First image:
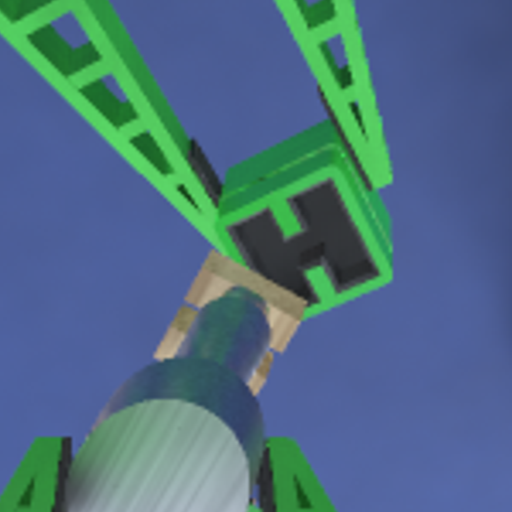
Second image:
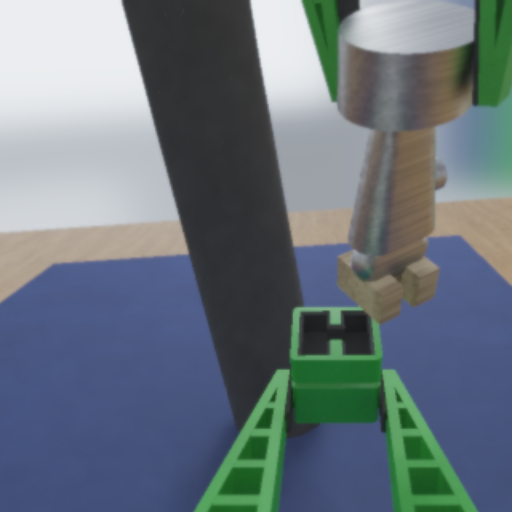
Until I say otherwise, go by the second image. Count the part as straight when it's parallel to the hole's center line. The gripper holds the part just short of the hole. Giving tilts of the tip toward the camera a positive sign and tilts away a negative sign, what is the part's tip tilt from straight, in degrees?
-8.1°

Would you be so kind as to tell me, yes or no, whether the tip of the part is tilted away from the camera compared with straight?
Yes

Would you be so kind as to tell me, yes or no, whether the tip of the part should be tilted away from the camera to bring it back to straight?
No

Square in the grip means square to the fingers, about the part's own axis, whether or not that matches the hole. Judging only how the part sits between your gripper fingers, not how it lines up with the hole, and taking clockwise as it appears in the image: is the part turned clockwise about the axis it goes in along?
Yes

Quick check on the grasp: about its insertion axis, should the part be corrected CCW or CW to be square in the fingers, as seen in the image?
CCW

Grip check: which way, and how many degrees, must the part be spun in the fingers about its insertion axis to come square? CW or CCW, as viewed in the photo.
CCW 25.9°

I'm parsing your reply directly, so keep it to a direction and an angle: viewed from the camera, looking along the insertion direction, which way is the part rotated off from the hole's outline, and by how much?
counterclockwise 34.9°

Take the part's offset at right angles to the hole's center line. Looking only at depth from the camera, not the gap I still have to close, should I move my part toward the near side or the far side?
Toward the near side.

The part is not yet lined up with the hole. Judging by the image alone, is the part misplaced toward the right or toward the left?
Toward the right

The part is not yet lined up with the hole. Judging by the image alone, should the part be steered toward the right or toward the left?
Toward the left

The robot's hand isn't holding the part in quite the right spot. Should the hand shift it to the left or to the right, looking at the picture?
It should shift it to the left.
